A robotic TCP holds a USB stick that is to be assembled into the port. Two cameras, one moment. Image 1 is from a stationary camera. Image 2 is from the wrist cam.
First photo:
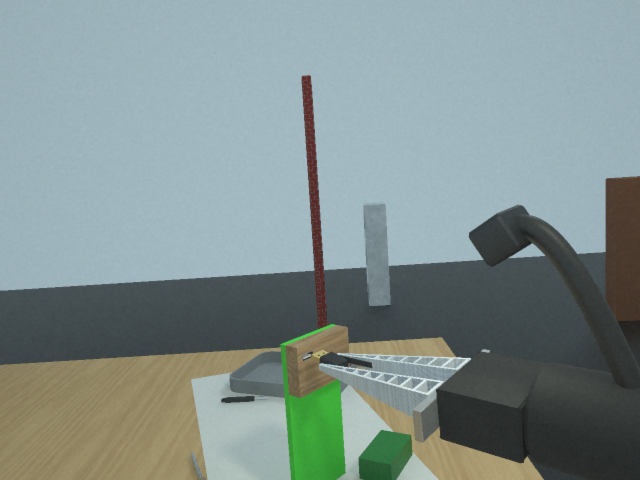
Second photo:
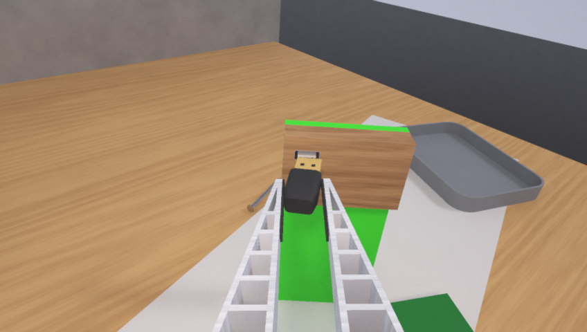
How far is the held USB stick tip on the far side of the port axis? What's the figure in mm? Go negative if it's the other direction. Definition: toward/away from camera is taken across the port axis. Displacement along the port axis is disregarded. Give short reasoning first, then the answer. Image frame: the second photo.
The second photo: tip at (309, 161), port at (307, 155)
The first photo: tip at (317, 354), port at (307, 355)
Let g be the gap along the axis, d the offset away from the second photo's camera, and s the offset to the right in the second photo
s ≈ 1.2 mm
In the second photo it looks 2.9 mm out along the axis: 0.52 g + 0.85 d = 2.9
In the first photo it looks 7.2 mm out along the axis: 0.76 g + 0.36 d + 0.55 s = 7.2
Solving: g = 9.8 mm, d = -2.6 mm
=> -2.6
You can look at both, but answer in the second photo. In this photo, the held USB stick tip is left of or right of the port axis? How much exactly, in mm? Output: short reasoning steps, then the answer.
Tip at (309, 161), port at (307, 155)
Gap along the axis ≈ 9.9 mm
Pushed straight in, it lands at (309, 151)
Its miss has a component of 2.3 px right
Scale that way ≈ 1.94 px/mm
Offset = 2.3 / 1.94 = 1.2 mm
=> Right, 1.2 mm
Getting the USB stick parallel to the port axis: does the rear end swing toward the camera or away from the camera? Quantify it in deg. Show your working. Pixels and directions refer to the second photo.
Tip at (309, 161)
30 mm back along its center line: (299, 203)
If it were straight, that would be at (311, 199)
The difference has a component of 4.9 px away from the camera
At about 1.84 px/mm, that's 4.9 / 1.84 = 2.7 mm
Its rear end leans asin(2.7 / 30) = 5° that way, so its tip points toward the camera
=> Toward, 5°
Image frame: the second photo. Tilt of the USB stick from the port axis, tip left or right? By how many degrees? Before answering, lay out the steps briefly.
Tip at (309, 161)
30 mm back along its center line: (299, 203)
If it were straight, that would be at (311, 199)
The difference has a component of 13.0 px left
At about 2.34 px/mm, that's 13.0 / 2.34 = 5.6 mm
Its rear end leans asin(5.6 / 30) = 11° that way, so its tip points right
=> Right, 11°
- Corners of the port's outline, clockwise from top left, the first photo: (302, 355), (312, 350), (313, 356), (302, 361)
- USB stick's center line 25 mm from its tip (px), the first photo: (336, 364)
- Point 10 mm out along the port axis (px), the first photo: (316, 358)
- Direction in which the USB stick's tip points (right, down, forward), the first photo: [-0.63, -0.17, 0.76]
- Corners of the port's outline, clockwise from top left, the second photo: (295, 150), (319, 152), (318, 160), (294, 159)
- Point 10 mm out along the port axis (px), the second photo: (307, 166)
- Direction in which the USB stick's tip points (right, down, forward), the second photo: [0.19, -0.62, 0.76]
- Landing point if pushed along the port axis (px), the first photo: (308, 352)
